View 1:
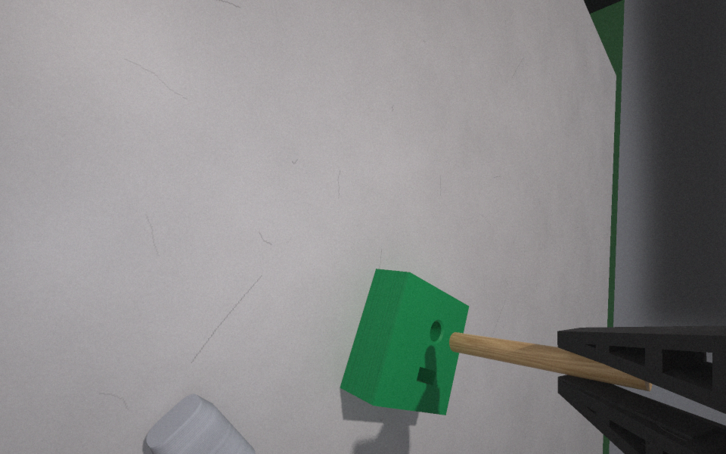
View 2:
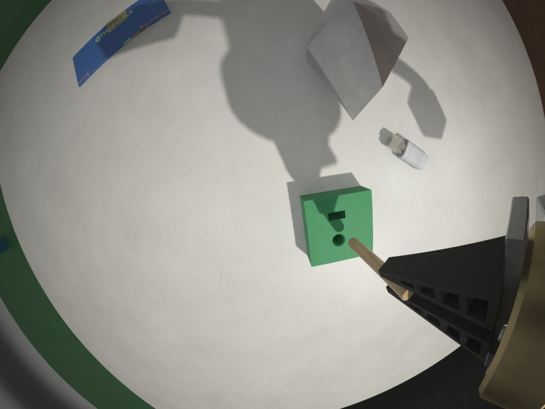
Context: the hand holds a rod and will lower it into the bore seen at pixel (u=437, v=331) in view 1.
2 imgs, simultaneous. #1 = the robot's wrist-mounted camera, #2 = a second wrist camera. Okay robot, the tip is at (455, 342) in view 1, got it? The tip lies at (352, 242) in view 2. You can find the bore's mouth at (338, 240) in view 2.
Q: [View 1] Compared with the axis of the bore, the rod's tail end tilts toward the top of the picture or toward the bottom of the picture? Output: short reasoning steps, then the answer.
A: Tip at (455, 342)
50 mm back along its center line: (593, 366)
If it were straight, that would be at (598, 380)
The difference has a component of 12.5 px toward the top of the picture
At about 3.44 px/mm, that's 12.5 / 3.44 = 3.6 mm
Its tail end leans asin(3.6 / 50) = 4° that way, so its tip points toward the bottom of the picture
Answer: Up

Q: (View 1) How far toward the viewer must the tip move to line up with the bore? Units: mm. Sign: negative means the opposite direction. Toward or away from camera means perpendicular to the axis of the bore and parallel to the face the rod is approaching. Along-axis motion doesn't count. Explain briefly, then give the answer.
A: View 1: tip at (455, 342), bore at (437, 331)
View 2: tip at (352, 242), bore at (338, 240)
Let g be the gap along the axis, d the offset away from view 1's camera, and s the offset downward in view 1
s ≈ 2.3 mm
In view 1 it looks 8.0 mm out along the axis: 0.83 g + 0.55 d = 8.0
In view 2 it looks 7.0 mm across the axis (right is positive): -0.89 d + 0.45 s = 7.0
Solving: g = 14.1 mm, d = -6.7 mm
Answer: -6.7

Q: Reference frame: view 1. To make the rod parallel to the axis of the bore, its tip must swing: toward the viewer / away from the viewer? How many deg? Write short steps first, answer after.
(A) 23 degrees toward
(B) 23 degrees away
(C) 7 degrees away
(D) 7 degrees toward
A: If it were straight, the rod would be seen about 60° from end-on
It's seen about 53° from end-on
Its tail end leans 60 - 53 = 7° toward the viewer, so its tip points away from the viewer
Answer: D
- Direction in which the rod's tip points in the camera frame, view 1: [-0.61, 0.11, 0.78]
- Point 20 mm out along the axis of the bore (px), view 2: (347, 251)
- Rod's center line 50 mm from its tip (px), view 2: (394, 280)
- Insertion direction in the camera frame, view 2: [-0.03, -0.23, 0.97]
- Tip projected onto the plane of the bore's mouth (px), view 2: (346, 235)
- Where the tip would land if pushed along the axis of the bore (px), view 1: (427, 334)

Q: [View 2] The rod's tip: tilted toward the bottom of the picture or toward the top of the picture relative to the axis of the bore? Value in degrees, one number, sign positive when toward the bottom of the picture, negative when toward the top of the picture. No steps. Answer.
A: -3
